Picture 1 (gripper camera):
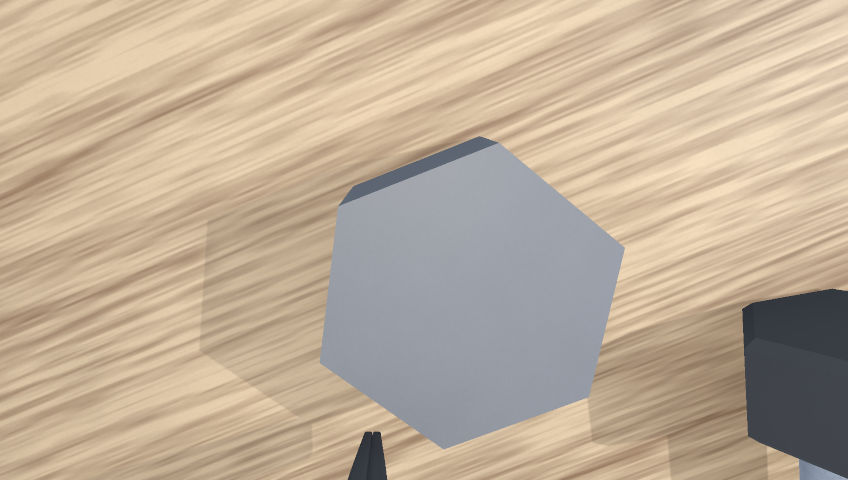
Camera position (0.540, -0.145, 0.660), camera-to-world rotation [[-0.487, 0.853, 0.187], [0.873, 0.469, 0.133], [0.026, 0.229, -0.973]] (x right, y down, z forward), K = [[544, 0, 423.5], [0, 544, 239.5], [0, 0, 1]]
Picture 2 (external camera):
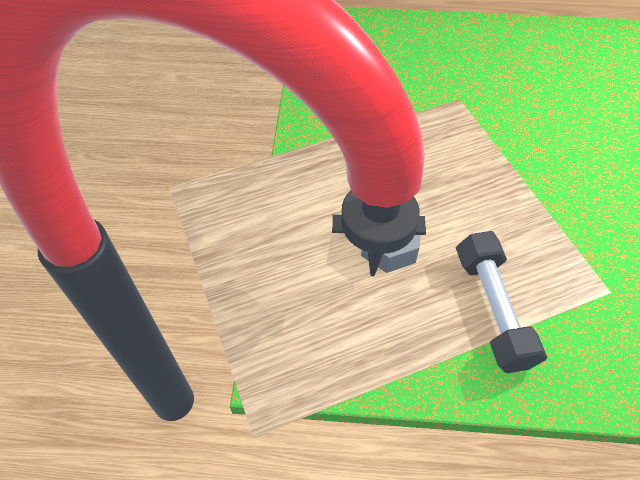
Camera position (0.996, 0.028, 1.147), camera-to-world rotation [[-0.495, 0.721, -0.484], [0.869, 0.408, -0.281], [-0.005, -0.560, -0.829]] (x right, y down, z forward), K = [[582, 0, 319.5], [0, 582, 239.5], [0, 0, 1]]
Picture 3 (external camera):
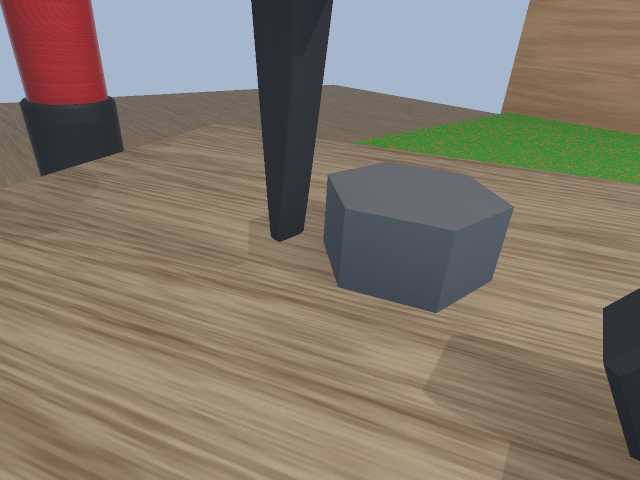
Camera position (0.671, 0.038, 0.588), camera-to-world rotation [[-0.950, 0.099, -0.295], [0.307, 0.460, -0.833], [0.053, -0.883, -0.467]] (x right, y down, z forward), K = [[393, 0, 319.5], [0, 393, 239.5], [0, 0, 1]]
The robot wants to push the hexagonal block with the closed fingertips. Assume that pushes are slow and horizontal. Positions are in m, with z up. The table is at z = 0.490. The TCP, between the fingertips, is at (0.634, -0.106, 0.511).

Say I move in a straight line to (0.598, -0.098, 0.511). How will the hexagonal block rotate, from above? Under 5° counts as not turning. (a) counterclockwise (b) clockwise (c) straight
a

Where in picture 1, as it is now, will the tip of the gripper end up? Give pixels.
(453, 367)

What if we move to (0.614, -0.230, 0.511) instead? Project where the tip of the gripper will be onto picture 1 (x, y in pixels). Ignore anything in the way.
(4, 199)
